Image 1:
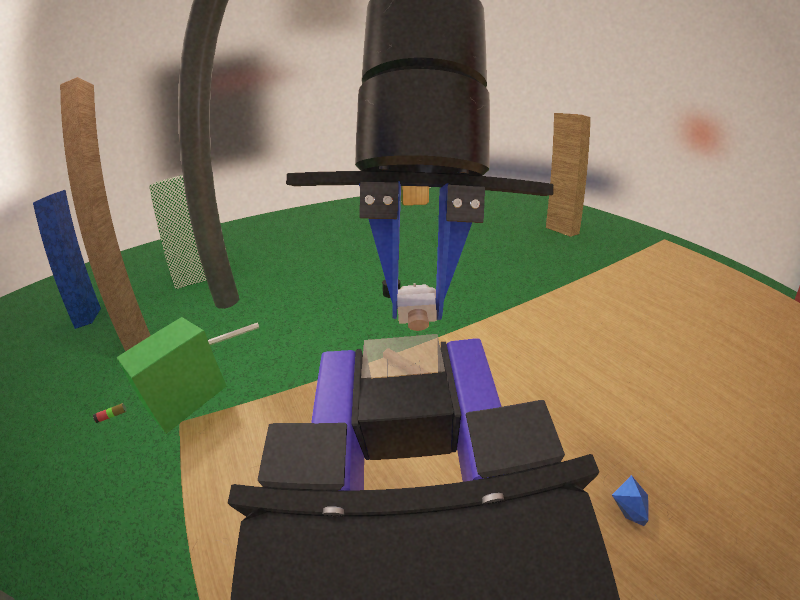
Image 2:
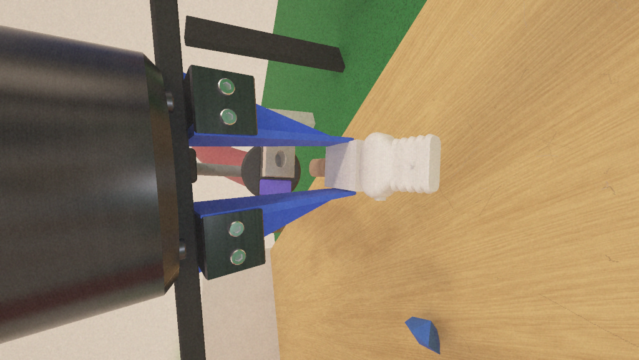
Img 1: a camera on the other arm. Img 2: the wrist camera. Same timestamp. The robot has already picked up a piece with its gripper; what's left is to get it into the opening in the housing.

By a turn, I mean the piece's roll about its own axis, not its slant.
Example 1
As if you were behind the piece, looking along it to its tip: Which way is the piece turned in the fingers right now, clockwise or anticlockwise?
Clockwise
